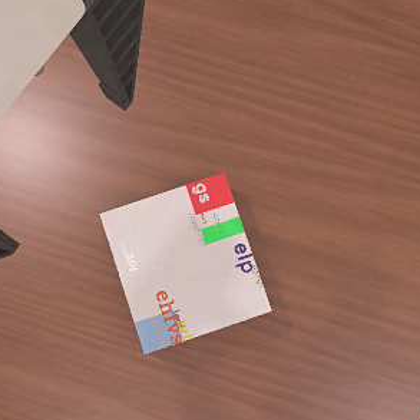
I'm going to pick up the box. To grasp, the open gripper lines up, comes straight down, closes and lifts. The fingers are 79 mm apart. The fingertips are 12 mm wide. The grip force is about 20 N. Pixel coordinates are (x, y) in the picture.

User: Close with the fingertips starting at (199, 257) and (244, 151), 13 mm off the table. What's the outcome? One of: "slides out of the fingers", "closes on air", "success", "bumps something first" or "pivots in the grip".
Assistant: bumps something first
